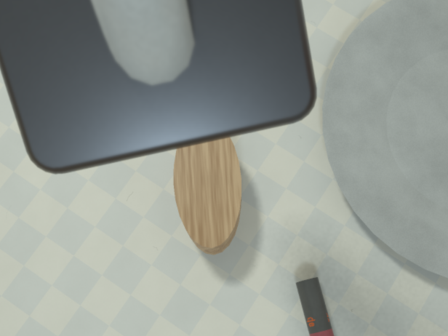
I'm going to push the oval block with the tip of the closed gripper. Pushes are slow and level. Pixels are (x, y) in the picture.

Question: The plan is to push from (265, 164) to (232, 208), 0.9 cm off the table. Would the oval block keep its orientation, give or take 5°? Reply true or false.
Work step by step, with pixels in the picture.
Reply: In the picture, it goes mostly down.
The center of mass is at (208, 187).
The push's line passes right of the center of mass.
Pushing down, right of the center of mass, turns it clockwise.
Answer: false
